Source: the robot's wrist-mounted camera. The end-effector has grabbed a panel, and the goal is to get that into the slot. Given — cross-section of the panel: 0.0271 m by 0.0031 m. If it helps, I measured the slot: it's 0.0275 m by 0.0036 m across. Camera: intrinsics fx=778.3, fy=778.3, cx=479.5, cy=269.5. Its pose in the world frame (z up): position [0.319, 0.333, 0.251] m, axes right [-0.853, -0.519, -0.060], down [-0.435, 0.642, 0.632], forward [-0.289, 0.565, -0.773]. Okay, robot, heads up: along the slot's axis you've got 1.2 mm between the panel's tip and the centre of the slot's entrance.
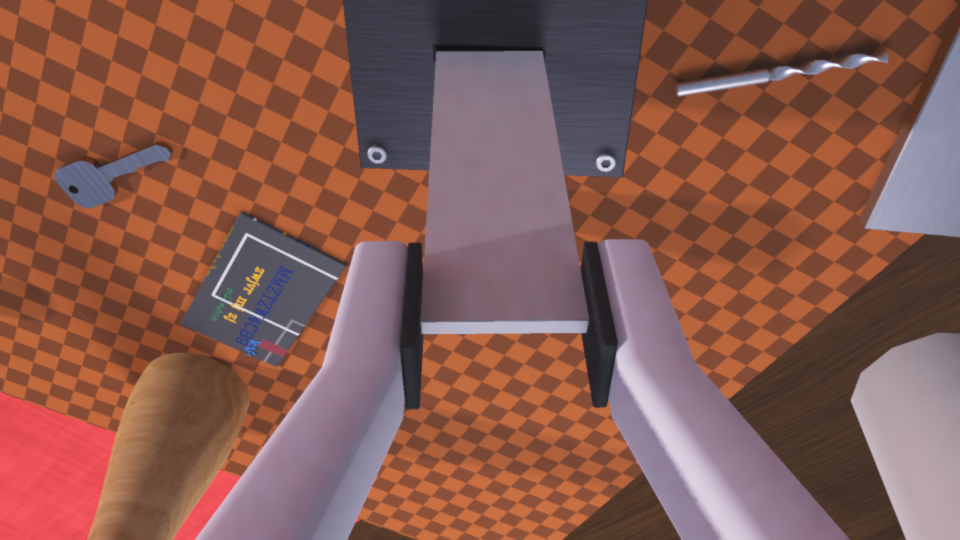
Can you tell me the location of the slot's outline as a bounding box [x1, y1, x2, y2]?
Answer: [435, 46, 542, 62]
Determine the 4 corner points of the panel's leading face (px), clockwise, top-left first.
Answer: [436, 51], [542, 50], [541, 62], [436, 62]
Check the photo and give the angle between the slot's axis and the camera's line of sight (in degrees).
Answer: 24°
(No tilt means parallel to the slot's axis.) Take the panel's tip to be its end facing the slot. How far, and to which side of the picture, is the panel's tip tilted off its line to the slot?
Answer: 5° to the left
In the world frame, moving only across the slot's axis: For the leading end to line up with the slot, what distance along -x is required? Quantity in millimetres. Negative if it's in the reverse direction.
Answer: -0.2
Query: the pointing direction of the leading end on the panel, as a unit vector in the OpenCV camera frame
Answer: [-0.02, -0.65, 0.76]
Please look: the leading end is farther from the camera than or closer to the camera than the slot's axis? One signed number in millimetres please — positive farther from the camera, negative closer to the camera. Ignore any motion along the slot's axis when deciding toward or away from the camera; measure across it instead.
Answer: 0.0
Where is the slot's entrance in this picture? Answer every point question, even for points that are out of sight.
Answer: [488, 54]
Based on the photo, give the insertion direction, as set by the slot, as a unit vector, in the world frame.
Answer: [0.00, 0.00, -1.00]
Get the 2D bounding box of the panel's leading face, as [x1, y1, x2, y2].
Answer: [436, 50, 542, 62]
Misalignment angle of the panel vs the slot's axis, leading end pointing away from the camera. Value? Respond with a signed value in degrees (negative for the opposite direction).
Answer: -1
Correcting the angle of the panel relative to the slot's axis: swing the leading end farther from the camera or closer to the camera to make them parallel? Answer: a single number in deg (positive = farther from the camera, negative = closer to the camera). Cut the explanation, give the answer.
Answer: 1
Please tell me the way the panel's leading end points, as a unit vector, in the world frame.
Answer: [0.08, 0.02, -1.00]
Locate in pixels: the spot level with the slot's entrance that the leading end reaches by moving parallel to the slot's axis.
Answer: [489, 54]
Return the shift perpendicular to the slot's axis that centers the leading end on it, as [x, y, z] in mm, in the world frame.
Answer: [0.2, 0.1, 0.0]
